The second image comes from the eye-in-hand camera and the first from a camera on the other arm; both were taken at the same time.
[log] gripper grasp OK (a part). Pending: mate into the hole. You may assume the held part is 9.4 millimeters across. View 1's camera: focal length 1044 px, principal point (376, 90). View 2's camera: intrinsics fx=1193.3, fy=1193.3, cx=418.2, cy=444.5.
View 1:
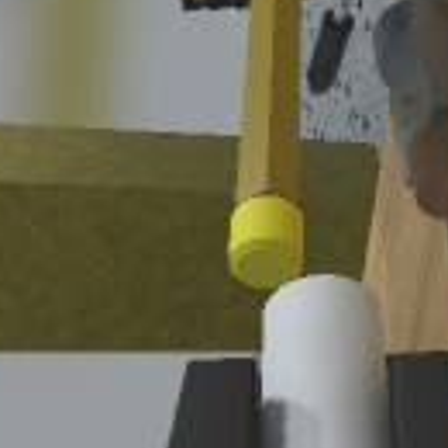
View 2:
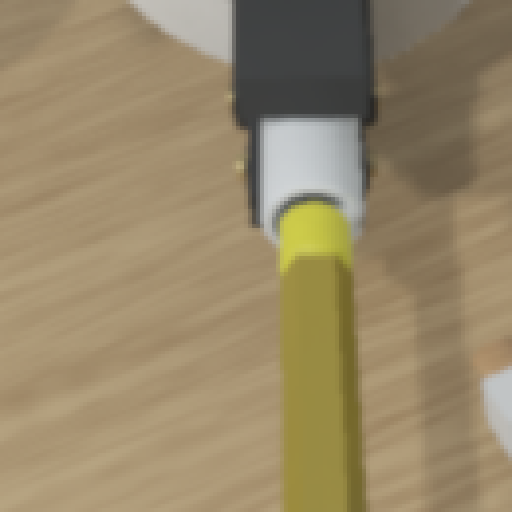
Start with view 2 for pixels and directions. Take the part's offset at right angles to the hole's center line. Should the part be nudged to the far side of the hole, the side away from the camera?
Yes

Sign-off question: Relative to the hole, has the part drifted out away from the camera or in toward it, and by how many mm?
In toward the camera, 7.1 mm
